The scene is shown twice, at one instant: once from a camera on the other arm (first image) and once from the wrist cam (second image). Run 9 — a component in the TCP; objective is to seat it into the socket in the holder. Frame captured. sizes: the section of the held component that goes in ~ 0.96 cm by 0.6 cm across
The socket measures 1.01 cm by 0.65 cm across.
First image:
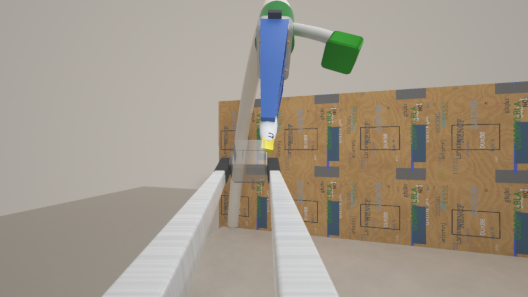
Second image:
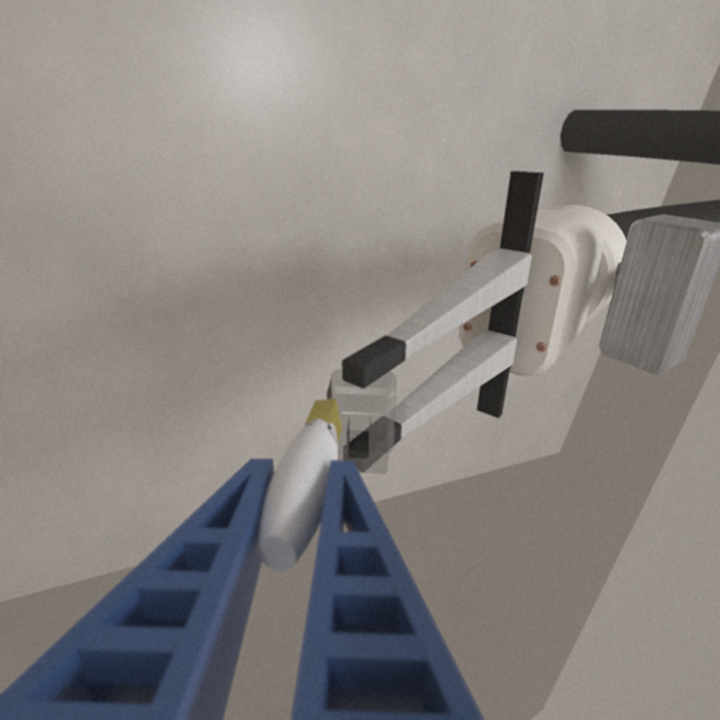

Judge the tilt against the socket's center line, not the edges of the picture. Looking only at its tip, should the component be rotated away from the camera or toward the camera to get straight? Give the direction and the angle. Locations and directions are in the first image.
Away from the camera, 2.7°
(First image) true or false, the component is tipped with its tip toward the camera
true
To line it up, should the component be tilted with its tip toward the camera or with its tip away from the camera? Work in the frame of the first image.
Tilt it 2.7° with its tip away from the camera.
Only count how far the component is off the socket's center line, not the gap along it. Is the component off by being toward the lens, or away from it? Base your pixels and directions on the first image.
Away from the lens, 7.3 mm.
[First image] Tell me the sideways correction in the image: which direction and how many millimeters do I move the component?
Left, 12.1 mm
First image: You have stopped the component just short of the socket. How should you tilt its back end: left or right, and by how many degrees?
Left, 4.0°
